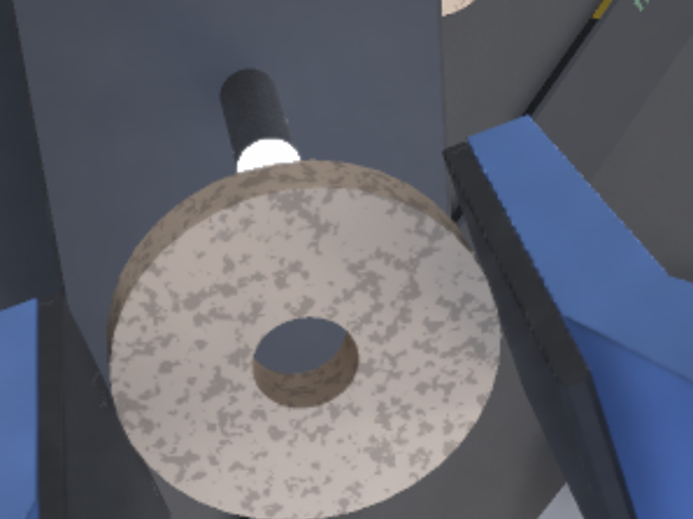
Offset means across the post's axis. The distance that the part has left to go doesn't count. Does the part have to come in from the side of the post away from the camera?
No
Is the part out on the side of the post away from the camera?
No
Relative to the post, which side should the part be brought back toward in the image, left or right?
Right
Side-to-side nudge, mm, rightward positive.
1.6 mm
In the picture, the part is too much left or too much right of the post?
Too much left
